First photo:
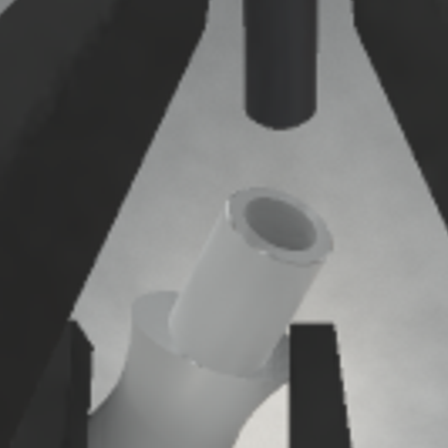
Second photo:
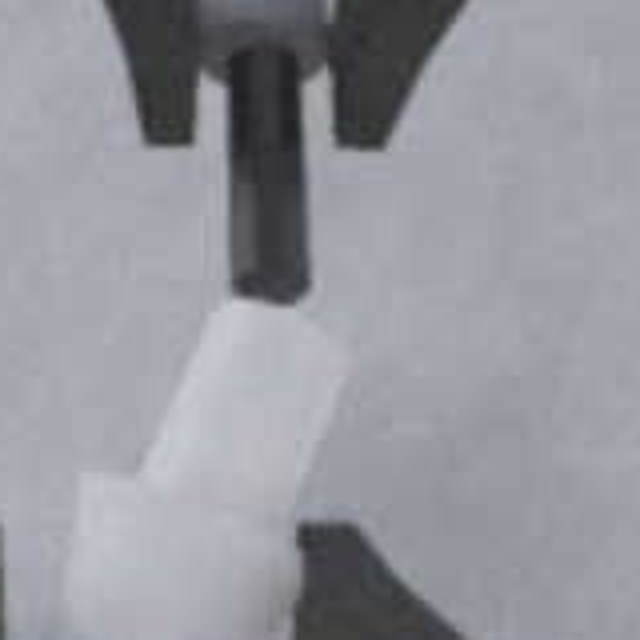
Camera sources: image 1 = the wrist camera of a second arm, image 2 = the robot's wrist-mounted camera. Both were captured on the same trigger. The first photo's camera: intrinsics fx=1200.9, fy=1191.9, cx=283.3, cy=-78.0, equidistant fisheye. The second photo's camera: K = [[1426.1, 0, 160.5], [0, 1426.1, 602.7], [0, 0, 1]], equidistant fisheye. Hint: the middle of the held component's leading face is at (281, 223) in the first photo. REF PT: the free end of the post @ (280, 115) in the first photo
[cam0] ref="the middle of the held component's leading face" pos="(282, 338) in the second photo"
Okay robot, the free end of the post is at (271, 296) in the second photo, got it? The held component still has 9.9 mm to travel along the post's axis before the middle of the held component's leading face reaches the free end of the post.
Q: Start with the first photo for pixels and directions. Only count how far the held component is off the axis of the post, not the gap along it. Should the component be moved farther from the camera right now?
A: Yes
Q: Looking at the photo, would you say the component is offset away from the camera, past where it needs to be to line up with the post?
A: No
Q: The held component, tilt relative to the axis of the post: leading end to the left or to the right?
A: right
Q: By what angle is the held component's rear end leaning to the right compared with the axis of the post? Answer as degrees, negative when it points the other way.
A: -23
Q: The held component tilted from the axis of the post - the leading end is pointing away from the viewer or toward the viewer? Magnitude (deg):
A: 1° toward
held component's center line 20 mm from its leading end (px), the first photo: (224, 327)
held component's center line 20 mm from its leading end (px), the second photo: (208, 508)
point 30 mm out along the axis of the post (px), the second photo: (277, 551)
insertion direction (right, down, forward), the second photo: [0.00, -0.97, 0.23]
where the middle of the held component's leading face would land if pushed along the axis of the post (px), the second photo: (279, 253)
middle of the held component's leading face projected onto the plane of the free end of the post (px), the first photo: (280, 160)
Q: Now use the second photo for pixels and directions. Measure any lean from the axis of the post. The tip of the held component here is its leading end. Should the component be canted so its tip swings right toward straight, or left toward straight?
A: Left
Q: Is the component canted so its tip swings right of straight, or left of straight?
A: Right
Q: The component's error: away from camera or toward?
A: Toward the camera.
